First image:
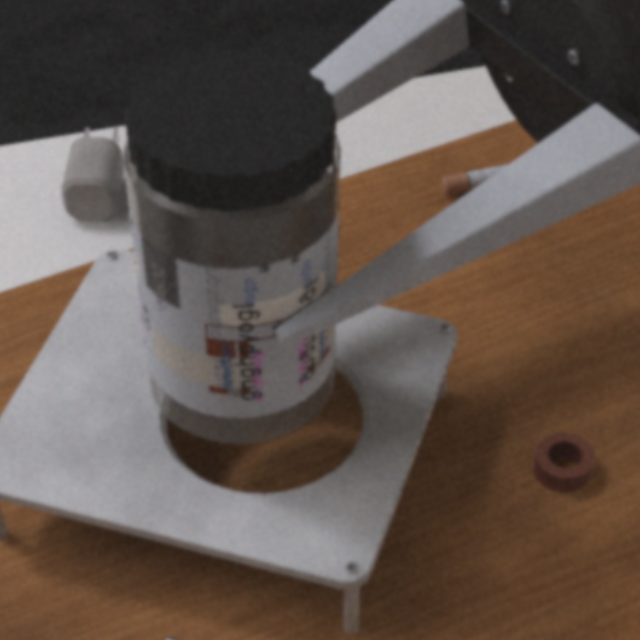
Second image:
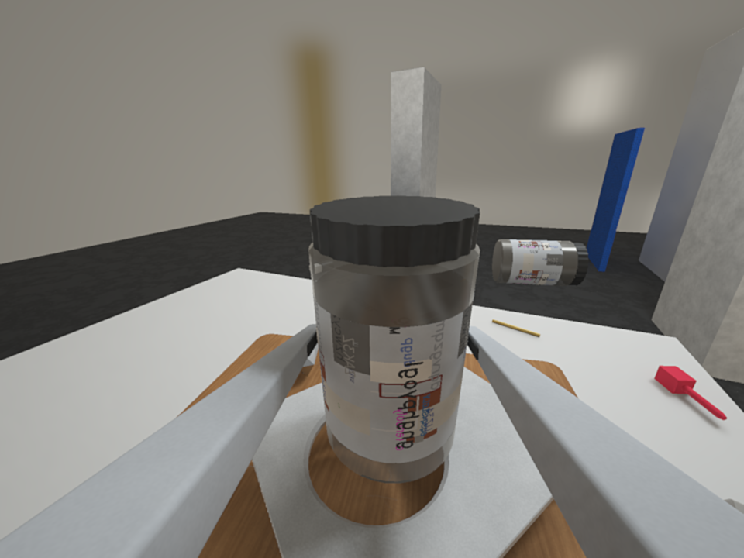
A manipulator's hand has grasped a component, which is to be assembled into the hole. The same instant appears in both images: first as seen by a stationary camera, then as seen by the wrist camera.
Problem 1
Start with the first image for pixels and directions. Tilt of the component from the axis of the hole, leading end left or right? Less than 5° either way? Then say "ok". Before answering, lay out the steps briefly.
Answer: Leading end at [242, 379]
50 mm back along its center line: [237, 266]
If it were straight, that would be at [233, 270]
The difference has a component of 4.2 px right
At about 3.17 px/mm, that's 4.2 / 3.17 = 1.3 mm
Its top leans asin(1.3 / 50) = 1° that way, so its leading end points left
So: ok
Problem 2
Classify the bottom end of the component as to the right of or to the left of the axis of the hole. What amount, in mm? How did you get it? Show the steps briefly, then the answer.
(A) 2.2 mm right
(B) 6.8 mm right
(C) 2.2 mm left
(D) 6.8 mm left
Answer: Leading end at [242, 379], hole at [264, 412]
Gap along the axis ≈ 12.9 mm
Pushed straight in, it lands at [244, 404]
Its miss has a component of 19.5 px left
Scale that way ≈ 2.86 px/mm
Offset = 19.5 / 2.86 = 6.8 mm
So: D
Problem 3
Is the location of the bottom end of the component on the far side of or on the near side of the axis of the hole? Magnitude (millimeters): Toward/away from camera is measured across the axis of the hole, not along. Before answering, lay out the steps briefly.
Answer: The first image: leading end at [242, 379], hole at [264, 412]
The second image: leading end at [389, 421], hole at [376, 446]
Let g be the gap along the axis, d the offset away from the first image's camera, and s the offset to the right in the first image
s ≈ -6.8 mm
In the first image it looks 11.7 mm out along the axis: 0.67 g + 0.74 d + 0.01 s = 11.7
In the second image it looks 10.7 mm out along the axis: 0.63 g - 0.43 d - 0.64 s = 10.7
Solving: g = 12.9 mm, d = 4.2 mm
So: far side, 4.2 mm
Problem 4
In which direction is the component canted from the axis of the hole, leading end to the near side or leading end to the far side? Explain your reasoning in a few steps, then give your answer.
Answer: Leading end at [242, 379]
50 mm back along its center line: [237, 266]
If it were straight, that would be at [233, 270]
The difference has a component of 3.0 px to the far side
At about 2.18 px/mm, that's 3.0 / 2.18 = 1.4 mm
Its top leans asin(1.4 / 50) = 2° that way, so its leading end points to the near side
So: near side
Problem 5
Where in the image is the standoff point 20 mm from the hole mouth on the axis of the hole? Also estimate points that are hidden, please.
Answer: [261, 372]
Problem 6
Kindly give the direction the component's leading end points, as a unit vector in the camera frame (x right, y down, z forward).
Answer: [-0.01, 0.62, 0.78]
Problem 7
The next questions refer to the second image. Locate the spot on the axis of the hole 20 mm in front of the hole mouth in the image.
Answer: [375, 416]
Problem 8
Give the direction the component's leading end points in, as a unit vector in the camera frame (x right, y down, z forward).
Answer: [0.01, 0.92, 0.40]
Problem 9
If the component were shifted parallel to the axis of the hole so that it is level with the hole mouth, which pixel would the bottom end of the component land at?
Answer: [389, 440]
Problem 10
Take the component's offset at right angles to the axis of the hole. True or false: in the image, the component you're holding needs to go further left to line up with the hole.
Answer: True
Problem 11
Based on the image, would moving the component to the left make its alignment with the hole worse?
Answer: No
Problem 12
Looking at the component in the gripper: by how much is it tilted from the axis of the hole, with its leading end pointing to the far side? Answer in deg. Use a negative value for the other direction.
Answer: 2
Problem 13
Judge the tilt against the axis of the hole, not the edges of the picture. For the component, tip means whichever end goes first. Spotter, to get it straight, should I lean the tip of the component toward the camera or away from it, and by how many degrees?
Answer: Toward the camera, 2°
